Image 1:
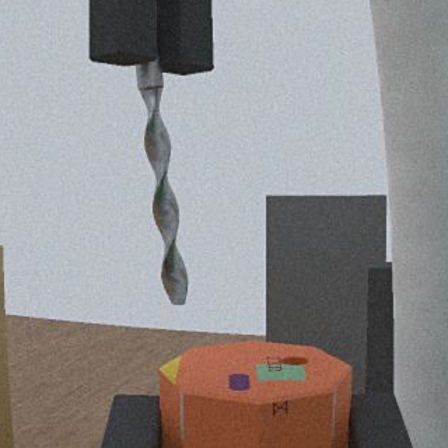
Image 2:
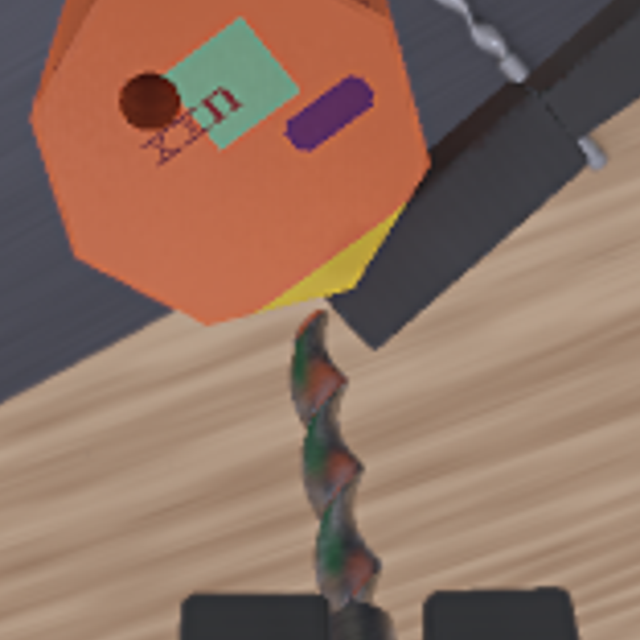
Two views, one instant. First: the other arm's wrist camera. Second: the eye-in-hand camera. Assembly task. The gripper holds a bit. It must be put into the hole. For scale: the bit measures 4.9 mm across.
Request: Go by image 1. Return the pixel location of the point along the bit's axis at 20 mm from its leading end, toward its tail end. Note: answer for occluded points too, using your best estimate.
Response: [164, 196]

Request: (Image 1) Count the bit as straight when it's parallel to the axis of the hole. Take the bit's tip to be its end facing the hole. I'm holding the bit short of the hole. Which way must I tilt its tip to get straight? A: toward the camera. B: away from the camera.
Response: B

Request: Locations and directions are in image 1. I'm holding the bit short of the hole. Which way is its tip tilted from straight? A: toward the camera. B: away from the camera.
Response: A

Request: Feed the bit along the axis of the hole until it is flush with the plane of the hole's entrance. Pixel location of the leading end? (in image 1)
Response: [179, 361]

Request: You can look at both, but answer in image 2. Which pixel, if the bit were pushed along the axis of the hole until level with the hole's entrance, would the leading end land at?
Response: [306, 279]

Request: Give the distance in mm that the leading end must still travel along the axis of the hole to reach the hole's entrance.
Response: 11.4 mm

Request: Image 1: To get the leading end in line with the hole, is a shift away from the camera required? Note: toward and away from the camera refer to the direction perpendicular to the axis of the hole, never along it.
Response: yes

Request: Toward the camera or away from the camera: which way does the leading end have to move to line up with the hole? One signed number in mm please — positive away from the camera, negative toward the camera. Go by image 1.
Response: 0.8

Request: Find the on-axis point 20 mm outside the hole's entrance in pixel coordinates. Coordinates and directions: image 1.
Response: [296, 257]

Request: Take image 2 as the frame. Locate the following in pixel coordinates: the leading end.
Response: [311, 331]

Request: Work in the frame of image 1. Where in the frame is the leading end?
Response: [178, 303]

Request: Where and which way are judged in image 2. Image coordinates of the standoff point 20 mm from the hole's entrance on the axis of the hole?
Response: [139, 181]

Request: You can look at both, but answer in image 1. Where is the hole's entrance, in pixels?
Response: [294, 360]

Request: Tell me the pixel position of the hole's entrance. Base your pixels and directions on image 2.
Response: [150, 102]

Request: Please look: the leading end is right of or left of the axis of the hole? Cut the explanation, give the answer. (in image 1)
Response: left

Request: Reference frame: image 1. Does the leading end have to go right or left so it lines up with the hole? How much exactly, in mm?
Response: right, 21.7 mm

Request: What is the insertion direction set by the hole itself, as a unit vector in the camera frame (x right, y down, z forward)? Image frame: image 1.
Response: [0.00, 1.00, 0.01]

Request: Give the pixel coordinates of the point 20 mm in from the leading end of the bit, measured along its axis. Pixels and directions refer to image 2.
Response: [332, 465]

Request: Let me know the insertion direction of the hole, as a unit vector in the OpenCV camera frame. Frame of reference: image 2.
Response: [-0.05, -0.21, 0.98]

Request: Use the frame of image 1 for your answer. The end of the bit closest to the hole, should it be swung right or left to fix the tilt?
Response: It should be swung left.

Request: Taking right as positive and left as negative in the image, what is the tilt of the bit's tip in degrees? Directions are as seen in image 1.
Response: 7°

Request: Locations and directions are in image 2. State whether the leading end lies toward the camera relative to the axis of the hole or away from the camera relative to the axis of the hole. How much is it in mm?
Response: away, 16.6 mm
